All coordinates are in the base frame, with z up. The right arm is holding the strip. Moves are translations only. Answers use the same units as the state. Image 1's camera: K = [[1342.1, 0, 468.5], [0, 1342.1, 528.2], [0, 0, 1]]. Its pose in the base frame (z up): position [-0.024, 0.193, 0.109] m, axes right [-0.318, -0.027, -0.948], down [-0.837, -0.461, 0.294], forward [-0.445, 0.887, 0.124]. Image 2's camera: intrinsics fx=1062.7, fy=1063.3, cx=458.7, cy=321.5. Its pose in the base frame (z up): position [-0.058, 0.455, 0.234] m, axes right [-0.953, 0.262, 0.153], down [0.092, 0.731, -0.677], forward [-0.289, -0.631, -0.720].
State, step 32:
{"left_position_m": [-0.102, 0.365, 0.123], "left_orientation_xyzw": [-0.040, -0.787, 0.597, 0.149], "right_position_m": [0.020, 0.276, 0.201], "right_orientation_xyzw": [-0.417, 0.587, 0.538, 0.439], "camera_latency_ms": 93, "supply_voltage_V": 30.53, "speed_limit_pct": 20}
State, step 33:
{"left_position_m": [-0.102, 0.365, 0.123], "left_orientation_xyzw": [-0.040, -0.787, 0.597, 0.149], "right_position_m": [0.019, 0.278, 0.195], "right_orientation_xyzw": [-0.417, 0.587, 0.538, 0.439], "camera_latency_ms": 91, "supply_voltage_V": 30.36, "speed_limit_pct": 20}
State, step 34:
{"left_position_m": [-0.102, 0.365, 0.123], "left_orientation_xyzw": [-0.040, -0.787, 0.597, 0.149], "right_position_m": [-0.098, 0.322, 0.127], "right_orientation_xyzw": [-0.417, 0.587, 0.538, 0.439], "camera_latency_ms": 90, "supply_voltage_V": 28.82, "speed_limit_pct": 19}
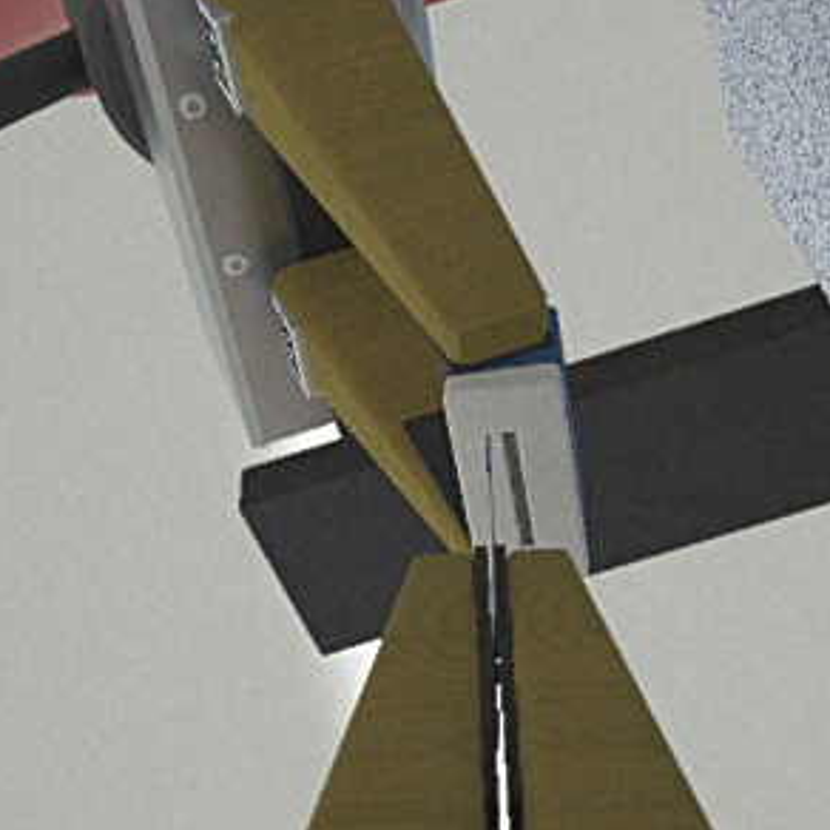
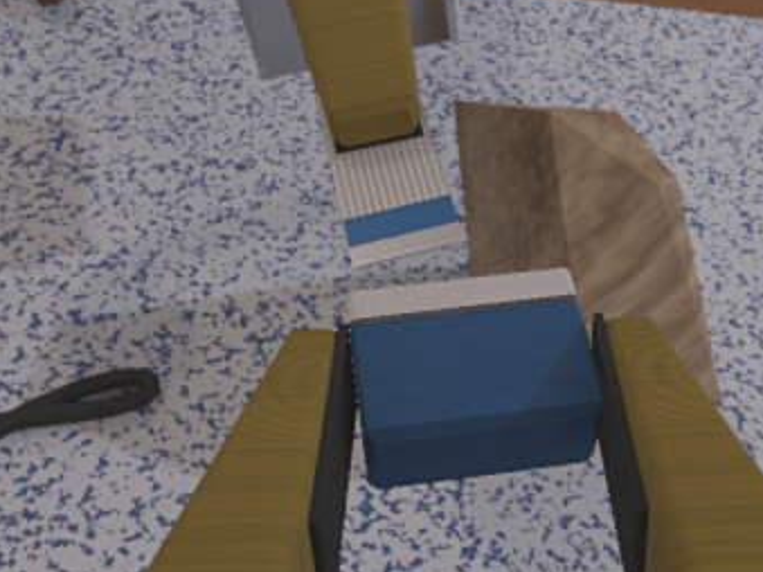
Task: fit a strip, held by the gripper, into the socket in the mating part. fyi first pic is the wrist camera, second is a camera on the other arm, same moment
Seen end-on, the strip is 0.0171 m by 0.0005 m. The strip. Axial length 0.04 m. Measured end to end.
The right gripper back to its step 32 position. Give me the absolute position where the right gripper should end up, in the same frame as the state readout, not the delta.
[0.020, 0.276, 0.201]
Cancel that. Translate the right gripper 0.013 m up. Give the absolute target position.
[-0.098, 0.322, 0.140]
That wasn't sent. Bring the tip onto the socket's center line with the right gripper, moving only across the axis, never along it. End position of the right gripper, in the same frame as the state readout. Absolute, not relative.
[-0.104, 0.322, 0.125]
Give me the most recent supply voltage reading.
28.82 V
